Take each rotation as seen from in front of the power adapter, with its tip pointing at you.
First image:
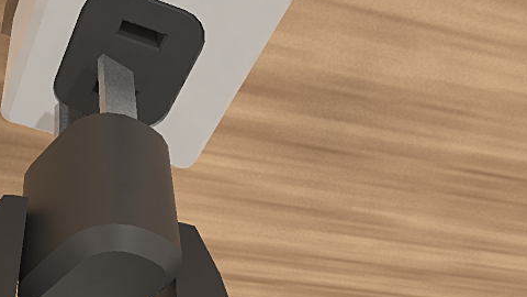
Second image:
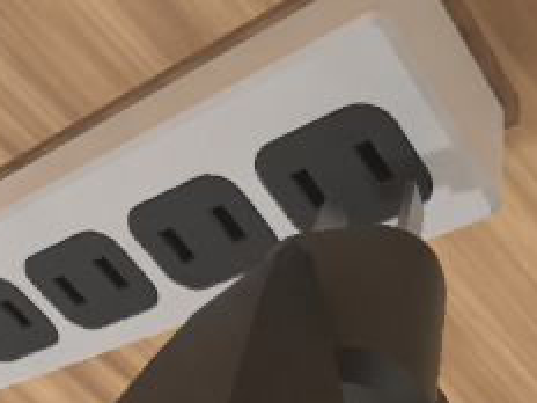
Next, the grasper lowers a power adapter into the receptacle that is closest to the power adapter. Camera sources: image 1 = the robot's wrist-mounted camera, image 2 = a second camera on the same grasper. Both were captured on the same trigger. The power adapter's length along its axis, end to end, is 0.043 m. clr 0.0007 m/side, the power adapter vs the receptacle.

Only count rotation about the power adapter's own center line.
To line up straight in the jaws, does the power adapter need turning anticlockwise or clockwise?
Clockwise
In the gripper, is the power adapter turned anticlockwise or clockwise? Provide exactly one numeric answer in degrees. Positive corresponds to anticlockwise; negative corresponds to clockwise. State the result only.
24
